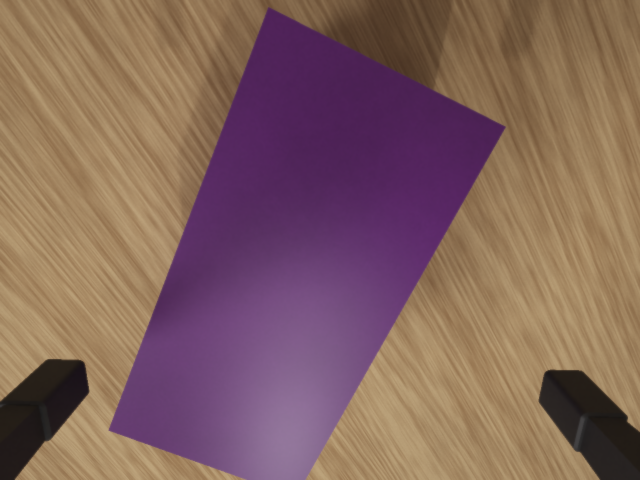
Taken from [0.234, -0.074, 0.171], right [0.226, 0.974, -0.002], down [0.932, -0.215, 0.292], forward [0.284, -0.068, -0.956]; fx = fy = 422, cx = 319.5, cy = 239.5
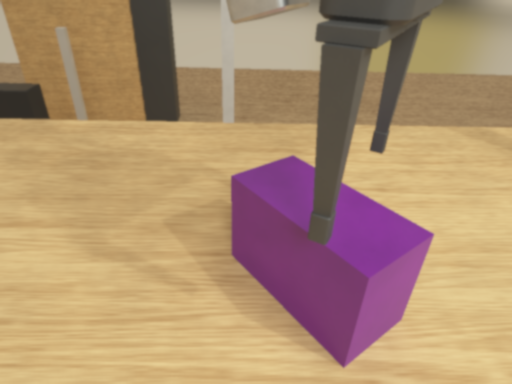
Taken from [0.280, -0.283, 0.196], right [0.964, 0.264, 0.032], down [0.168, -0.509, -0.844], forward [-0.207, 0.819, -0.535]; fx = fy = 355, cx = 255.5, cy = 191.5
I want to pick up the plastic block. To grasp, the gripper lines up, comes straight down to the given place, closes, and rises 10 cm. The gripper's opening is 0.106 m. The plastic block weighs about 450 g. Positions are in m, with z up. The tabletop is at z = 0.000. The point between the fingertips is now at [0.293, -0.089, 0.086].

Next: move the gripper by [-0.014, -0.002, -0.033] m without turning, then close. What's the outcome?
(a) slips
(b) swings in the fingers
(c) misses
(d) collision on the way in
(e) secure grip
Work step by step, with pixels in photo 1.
Open fingertips: [122, 271] and [476, 279]
Their height above the table: 0.054 m
Way in: clear.
The fingers overlap it by 0.020 m from their tips.
Width at the pads: 0.064 m
Once gripped, the pads press on it about 20° from head-on.
Weight: about 450 g
Center of mass: [293, 250], 0.002 m horizontally from the middle of where it's gripped
The pads can hold that.
Answer: e

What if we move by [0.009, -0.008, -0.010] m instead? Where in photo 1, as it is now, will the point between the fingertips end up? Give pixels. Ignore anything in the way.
[294, 392]

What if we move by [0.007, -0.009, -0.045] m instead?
[296, 322]

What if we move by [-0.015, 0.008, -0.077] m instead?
[327, 228]
